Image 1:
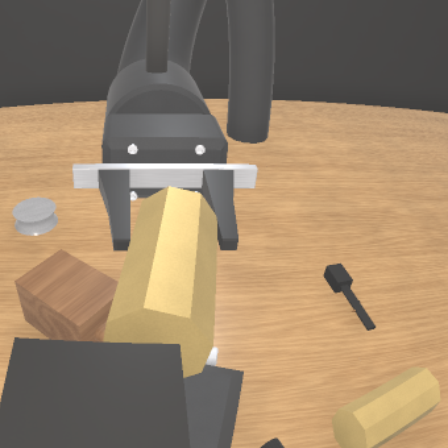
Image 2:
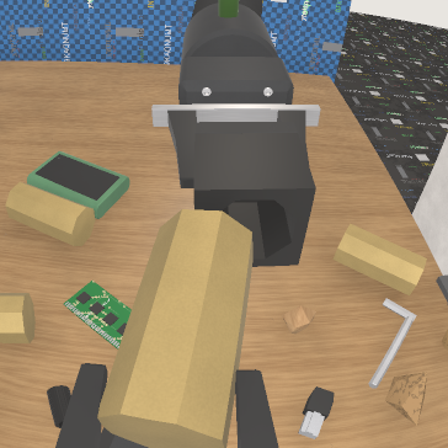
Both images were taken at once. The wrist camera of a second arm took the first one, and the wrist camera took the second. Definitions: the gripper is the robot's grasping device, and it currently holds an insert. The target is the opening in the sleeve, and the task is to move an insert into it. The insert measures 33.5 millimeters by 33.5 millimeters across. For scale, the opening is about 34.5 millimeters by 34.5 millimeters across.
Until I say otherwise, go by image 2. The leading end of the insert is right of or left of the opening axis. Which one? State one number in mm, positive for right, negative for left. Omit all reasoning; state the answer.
-17.3
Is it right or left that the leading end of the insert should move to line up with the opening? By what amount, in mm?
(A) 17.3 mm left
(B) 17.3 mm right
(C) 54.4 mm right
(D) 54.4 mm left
B
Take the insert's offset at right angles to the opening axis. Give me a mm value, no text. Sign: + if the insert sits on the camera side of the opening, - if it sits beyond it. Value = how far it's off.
7.9
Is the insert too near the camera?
Yes
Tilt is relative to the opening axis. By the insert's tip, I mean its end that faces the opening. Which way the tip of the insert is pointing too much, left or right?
It points too much to the right.
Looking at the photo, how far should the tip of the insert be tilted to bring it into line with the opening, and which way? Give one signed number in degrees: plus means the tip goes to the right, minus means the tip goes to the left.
-10°
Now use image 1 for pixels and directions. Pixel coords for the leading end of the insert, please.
[155, 349]
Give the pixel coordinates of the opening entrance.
[97, 388]
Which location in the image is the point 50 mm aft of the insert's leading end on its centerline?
[171, 253]
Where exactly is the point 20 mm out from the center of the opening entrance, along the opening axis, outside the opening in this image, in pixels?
[99, 339]
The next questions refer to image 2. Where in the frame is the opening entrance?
[251, 231]
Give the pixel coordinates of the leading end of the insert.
[206, 243]
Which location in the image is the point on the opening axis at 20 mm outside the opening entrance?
[256, 271]
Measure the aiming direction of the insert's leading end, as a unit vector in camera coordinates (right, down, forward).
[0.17, -0.58, 0.80]
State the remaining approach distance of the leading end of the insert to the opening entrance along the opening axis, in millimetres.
11.3 mm
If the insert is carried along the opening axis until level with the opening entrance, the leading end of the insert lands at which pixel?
[206, 221]
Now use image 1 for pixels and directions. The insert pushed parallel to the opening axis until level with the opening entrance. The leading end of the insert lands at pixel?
[157, 378]
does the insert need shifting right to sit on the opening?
no
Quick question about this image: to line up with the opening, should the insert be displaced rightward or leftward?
It should be displaced leftward.
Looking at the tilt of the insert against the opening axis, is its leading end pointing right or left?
Left
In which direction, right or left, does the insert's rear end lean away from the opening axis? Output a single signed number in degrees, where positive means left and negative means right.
-10
